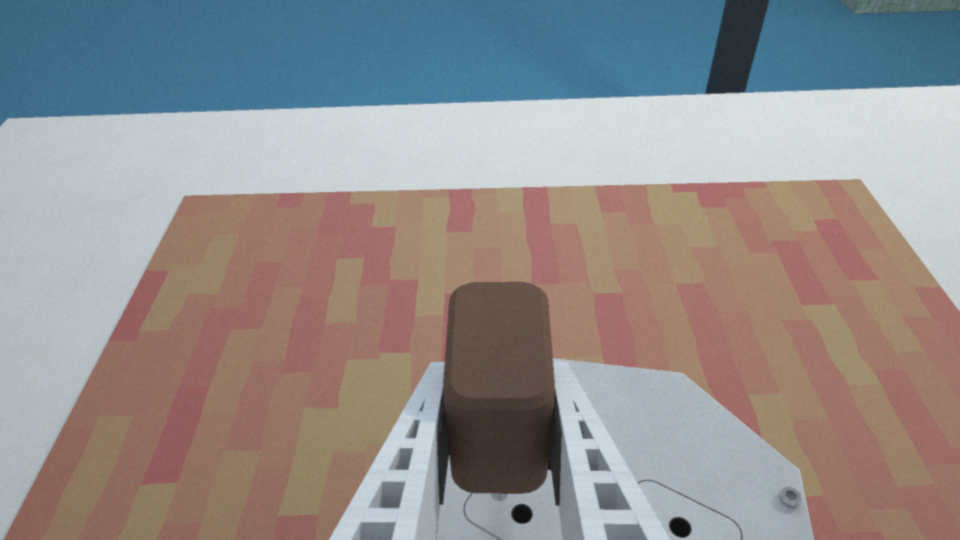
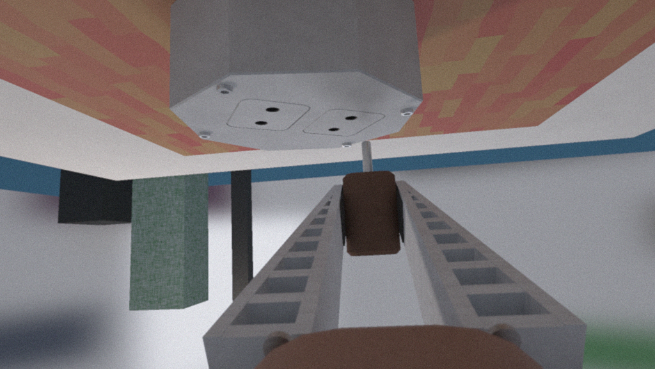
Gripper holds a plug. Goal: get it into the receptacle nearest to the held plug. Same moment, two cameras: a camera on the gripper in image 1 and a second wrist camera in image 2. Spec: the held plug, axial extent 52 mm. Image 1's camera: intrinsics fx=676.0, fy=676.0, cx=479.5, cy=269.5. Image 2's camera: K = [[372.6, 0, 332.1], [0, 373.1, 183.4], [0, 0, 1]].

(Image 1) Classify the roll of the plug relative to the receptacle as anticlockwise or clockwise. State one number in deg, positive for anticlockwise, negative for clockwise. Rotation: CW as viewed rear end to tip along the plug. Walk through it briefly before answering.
Across its tip, its midline runs from (491, 462) to (506, 462)
Matched to the receptacle, that would run from (492, 459) to (505, 466)
So it's rolled about 31° anticlockwise
So: 31
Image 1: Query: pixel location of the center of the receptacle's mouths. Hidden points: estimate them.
(538, 487)
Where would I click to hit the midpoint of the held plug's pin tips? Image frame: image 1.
(499, 462)
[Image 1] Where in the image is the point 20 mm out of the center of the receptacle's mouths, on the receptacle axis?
(540, 447)
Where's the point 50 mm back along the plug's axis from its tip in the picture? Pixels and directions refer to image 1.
(498, 340)
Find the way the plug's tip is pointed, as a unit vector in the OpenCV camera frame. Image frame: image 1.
[0.02, 0.74, 0.67]
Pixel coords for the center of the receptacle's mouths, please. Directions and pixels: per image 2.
(342, 124)
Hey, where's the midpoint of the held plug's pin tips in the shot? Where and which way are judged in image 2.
(366, 146)
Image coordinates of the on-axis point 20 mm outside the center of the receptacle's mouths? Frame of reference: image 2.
(344, 163)
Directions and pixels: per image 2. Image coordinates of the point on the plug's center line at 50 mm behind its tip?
(373, 249)
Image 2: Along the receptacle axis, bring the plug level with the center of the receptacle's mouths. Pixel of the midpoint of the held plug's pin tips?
(364, 122)
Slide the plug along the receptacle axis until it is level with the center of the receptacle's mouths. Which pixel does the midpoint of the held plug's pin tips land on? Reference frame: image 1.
(499, 486)
